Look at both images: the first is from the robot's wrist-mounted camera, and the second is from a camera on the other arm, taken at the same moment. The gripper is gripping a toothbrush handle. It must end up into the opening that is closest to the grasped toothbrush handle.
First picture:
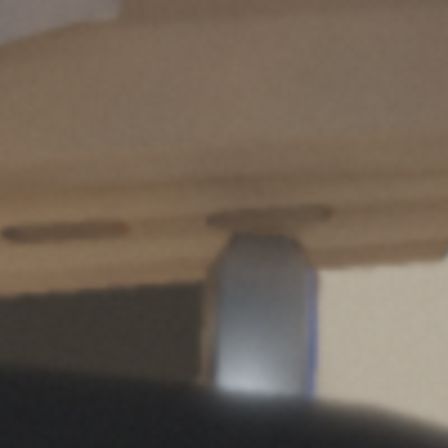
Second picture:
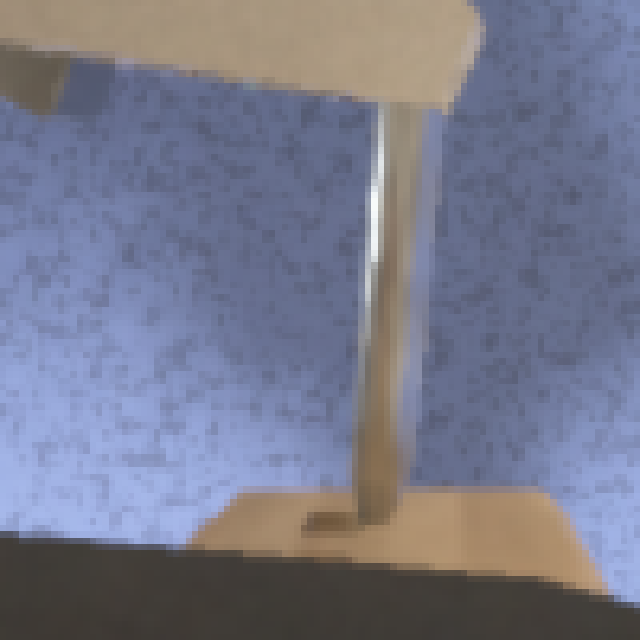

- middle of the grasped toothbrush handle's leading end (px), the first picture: (264, 237)
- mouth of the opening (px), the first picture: (270, 216)
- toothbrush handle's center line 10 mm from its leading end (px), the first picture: (260, 328)
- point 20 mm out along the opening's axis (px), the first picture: (284, 402)
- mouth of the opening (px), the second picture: (335, 522)
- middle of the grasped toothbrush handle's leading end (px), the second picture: (378, 513)
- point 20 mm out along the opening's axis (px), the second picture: (332, 270)
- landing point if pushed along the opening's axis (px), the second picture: (379, 523)
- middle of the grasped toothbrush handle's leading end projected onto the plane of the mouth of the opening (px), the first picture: (263, 230)
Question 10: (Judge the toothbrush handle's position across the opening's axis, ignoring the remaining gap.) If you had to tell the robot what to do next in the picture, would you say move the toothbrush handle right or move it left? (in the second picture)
I'd say move it left.
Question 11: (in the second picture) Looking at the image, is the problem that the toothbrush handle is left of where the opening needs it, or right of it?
It's right of it.
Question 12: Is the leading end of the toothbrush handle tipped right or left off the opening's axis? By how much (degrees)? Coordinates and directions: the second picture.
left, 5°
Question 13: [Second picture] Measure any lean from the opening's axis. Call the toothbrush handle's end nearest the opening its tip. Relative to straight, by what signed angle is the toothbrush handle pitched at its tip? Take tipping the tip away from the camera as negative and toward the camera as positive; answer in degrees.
-7°
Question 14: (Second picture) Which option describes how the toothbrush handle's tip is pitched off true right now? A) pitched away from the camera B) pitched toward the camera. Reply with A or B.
A
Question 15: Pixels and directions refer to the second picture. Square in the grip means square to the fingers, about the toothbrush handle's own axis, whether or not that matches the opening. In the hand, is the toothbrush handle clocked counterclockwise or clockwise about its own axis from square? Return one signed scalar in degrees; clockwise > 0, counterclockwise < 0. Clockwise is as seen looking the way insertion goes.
6
